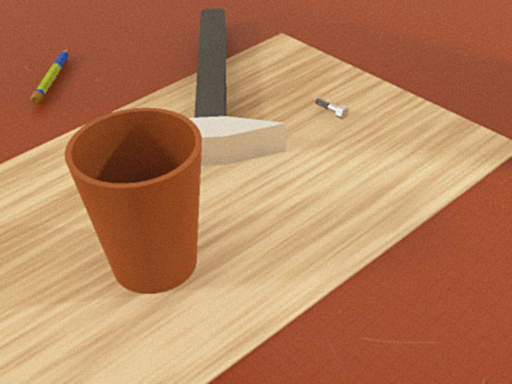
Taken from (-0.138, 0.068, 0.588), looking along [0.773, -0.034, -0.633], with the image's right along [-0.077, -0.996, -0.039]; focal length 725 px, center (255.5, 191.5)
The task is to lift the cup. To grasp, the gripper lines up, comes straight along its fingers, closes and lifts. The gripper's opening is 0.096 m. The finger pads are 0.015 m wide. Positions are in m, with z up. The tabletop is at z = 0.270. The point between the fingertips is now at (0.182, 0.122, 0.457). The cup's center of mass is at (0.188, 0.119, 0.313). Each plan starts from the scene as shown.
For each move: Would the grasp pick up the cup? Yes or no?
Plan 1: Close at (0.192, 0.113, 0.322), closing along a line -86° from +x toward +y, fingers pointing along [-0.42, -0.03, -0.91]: Yes
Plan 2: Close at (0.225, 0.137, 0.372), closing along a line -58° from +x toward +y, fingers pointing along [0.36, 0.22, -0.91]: No
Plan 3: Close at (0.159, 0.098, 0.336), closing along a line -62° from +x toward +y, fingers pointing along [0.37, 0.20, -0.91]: No
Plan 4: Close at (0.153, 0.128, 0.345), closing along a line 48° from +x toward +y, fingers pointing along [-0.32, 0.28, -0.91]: No
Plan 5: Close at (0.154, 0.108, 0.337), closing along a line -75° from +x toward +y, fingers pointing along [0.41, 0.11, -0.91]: No
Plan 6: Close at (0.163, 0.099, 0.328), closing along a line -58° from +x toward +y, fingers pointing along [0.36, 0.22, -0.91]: No
